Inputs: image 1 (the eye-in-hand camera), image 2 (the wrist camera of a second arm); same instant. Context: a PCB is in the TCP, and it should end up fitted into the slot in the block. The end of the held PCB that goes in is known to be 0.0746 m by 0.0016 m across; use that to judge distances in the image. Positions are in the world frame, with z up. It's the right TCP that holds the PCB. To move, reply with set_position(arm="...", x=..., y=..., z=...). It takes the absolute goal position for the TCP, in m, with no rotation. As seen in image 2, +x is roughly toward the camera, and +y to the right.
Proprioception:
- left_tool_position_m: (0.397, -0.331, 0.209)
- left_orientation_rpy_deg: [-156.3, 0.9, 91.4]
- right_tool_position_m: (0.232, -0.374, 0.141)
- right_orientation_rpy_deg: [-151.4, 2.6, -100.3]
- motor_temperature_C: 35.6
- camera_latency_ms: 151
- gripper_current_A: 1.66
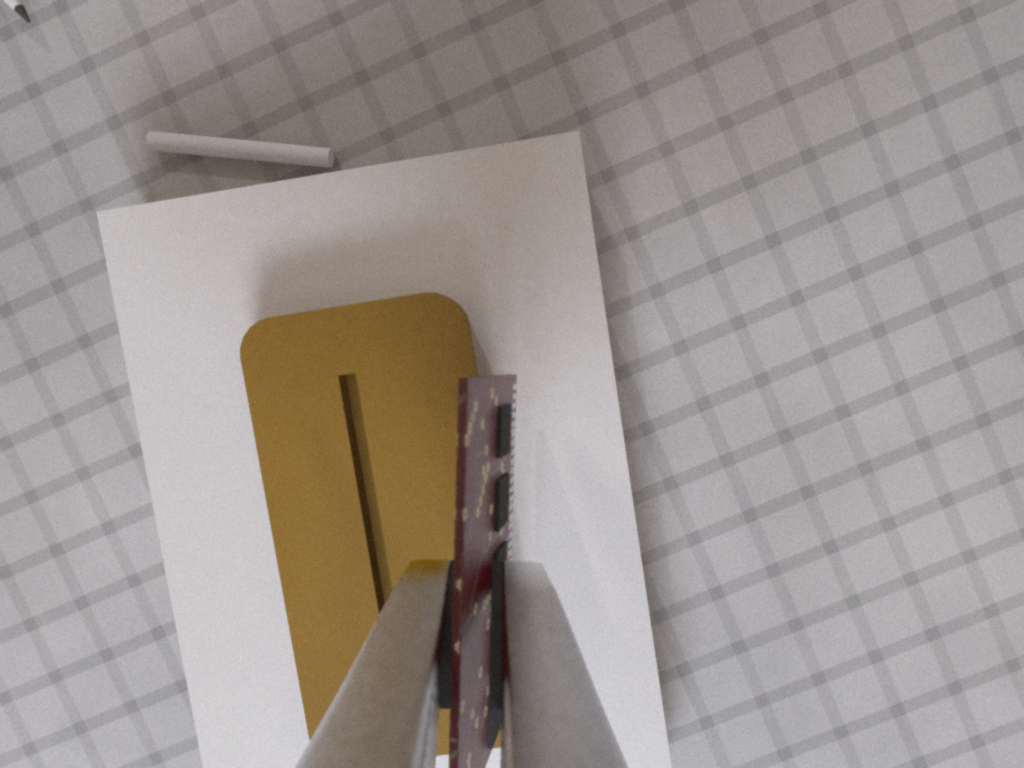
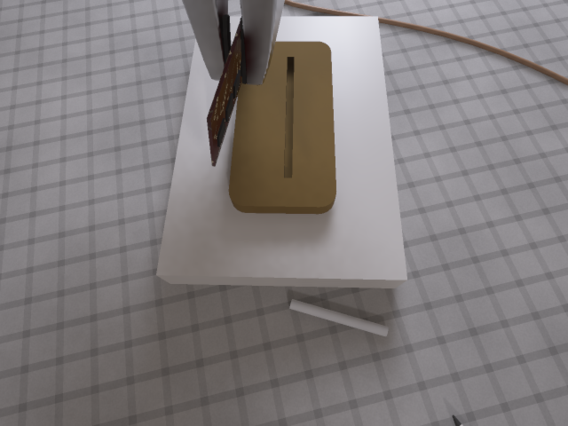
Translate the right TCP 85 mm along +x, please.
set_position(arm="right", x=0.317, y=-0.374, z=0.141)
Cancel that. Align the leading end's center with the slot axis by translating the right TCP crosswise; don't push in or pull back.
set_position(arm="right", x=0.236, y=-0.345, z=0.141)
